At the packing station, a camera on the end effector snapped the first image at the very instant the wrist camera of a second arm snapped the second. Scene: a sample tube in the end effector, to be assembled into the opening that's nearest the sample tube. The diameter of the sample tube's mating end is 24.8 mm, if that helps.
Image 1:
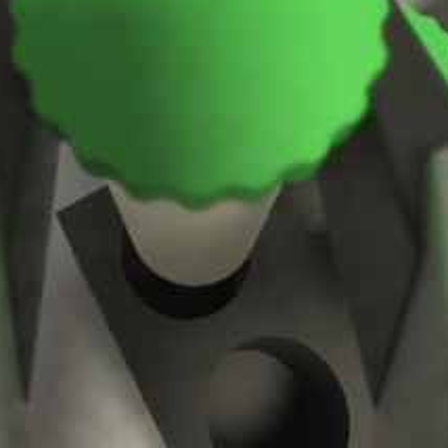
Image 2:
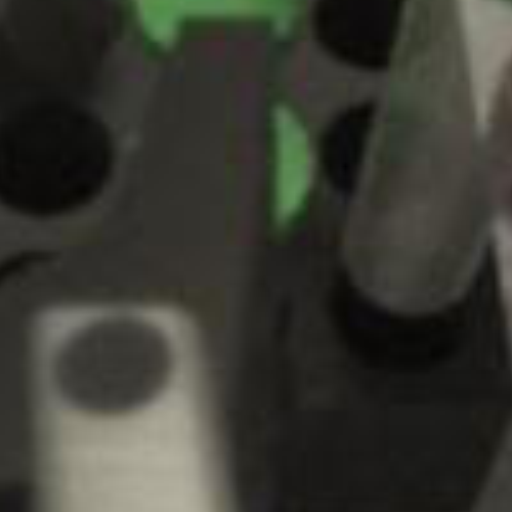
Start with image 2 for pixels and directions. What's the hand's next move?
Tilt the sample tube's rear end 4 deg left, pivoting on its tip. Shift the sample tube 2 mm farther from the camera. Then slide it straight in.
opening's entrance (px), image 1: (185, 248)
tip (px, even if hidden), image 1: (192, 216)
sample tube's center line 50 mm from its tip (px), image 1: (193, 152)
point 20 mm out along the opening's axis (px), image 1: (190, 230)
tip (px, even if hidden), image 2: (407, 254)
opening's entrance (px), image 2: (399, 306)
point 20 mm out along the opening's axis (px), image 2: (409, 258)
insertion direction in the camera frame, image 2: [-0.06, 0.63, 0.77]
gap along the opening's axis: 24 mm
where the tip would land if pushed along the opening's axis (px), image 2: (394, 313)
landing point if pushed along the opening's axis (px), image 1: (186, 240)
